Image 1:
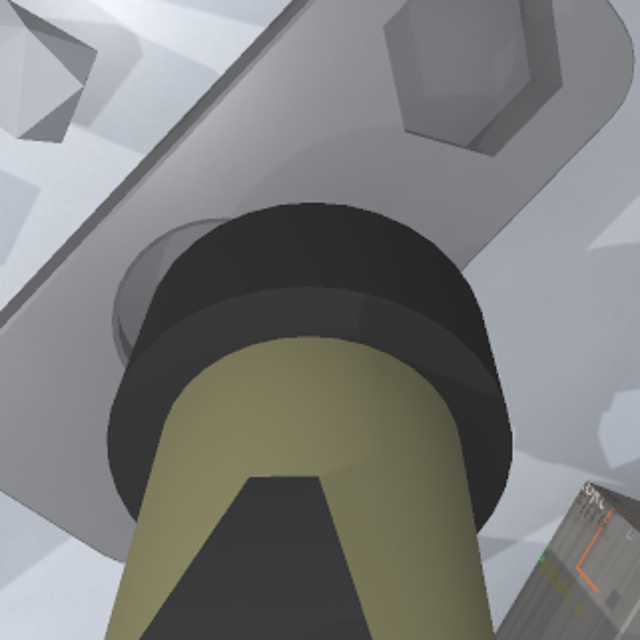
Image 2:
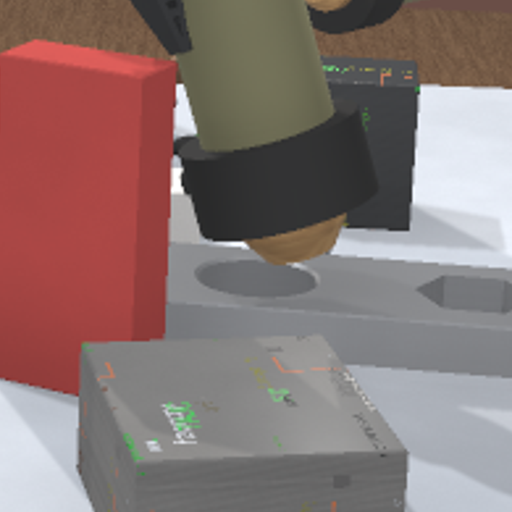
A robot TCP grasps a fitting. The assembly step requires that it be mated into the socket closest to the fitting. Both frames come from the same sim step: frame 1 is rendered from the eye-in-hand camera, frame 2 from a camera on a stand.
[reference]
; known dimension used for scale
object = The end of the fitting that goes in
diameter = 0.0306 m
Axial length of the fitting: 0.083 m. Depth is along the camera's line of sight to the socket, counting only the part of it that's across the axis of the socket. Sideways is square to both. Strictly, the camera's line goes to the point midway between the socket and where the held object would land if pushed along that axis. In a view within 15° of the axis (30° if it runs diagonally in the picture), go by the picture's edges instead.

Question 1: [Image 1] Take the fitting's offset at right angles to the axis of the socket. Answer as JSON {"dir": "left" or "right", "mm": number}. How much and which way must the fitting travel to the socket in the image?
{"dir": "left", "mm": 14.7}
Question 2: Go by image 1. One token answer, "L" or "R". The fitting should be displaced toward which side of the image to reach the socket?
L
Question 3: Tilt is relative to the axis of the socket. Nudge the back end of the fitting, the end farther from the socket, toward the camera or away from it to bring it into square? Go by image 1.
Toward the camera
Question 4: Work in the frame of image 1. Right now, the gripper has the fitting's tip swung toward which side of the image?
Right
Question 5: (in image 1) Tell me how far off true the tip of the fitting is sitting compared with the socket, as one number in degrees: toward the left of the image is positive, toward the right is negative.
-18°
